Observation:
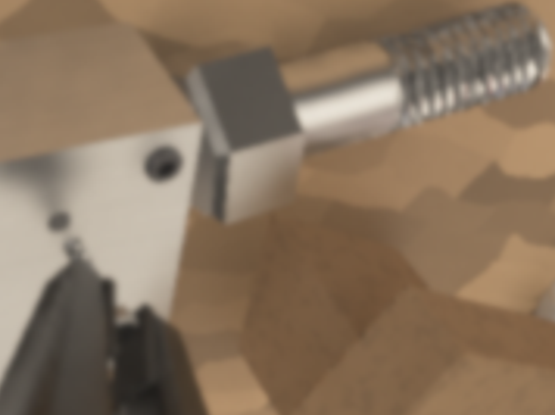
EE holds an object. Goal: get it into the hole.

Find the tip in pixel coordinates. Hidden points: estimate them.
(71, 244)
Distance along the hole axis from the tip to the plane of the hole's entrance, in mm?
1.4 mm
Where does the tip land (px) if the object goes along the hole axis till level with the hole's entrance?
(67, 237)
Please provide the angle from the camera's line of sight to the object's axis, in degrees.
47 deg
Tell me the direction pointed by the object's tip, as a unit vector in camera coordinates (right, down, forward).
[-0.39, -0.67, 0.63]
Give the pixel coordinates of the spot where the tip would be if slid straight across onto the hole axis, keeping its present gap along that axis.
(62, 229)
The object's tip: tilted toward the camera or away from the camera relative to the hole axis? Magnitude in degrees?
away, 2 deg
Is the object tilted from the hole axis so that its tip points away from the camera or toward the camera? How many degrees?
away, 2 deg
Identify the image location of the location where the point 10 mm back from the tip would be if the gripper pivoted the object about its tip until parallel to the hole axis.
(96, 292)
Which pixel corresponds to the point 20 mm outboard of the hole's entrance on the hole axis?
(112, 323)
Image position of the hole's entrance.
(59, 222)
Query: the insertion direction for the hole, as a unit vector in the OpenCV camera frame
[-0.38, -0.70, 0.60]
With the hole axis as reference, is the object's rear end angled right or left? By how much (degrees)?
right, 2 deg
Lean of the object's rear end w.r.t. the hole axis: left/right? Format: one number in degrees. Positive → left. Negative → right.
-2
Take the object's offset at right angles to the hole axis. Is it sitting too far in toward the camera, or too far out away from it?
Too far out away from it
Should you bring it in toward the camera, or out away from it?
In toward the camera
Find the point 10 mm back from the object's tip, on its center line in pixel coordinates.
(97, 290)
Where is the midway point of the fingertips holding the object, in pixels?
(113, 304)
